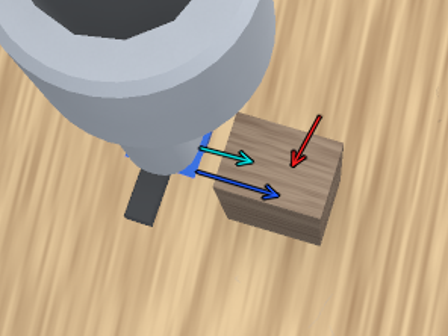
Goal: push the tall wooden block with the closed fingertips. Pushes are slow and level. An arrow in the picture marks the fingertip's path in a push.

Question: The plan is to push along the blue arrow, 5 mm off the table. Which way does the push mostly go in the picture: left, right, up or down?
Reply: right

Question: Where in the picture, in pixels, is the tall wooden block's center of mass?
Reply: (281, 183)

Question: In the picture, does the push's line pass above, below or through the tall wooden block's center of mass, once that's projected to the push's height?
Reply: Through it

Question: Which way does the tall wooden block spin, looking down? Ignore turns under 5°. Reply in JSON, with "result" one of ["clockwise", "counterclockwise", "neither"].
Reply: {"result": "neither"}
